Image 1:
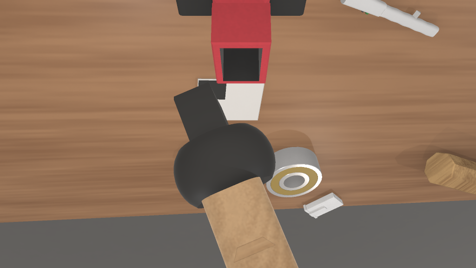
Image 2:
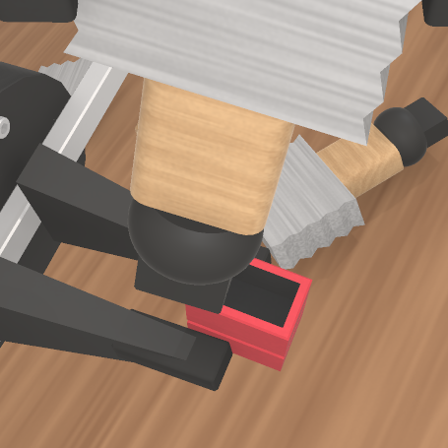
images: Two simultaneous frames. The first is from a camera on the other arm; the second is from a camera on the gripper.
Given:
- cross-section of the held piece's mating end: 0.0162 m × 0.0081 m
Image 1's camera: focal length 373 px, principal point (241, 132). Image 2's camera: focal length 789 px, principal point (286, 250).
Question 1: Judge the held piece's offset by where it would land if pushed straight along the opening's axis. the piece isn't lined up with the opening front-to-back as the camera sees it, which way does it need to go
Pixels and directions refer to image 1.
back, away from the camera
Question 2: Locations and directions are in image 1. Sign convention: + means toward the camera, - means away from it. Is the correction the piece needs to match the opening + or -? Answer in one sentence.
The correction is -.
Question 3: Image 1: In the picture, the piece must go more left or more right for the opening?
More right
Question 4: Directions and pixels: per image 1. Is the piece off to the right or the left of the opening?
It's off to the left.
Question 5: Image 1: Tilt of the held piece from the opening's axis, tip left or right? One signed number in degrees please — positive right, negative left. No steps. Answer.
-22
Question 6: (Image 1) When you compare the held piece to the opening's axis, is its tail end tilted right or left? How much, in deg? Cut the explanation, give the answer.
Right, 22°
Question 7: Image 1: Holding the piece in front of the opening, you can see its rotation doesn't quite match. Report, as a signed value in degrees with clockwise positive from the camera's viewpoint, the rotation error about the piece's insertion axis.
-7 degrees
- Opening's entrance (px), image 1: (241, 66)
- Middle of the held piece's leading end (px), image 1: (198, 101)
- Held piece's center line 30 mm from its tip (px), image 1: (249, 226)
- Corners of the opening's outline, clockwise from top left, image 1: (219, 48), (262, 48), (259, 81), (223, 81)
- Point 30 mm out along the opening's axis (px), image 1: (241, 178)
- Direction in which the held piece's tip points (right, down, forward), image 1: [-0.38, -0.89, 0.26]
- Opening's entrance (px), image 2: (249, 289)
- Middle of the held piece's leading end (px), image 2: (183, 287)
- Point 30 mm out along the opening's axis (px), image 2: (256, 223)
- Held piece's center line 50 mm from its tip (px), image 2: (232, 50)
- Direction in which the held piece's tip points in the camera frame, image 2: [-0.23, 0.70, 0.68]
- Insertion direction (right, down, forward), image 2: [-0.08, 0.42, 0.90]
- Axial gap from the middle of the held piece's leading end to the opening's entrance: 1.40 cm
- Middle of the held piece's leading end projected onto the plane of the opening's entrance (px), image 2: (185, 313)
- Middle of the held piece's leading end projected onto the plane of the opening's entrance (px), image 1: (200, 46)
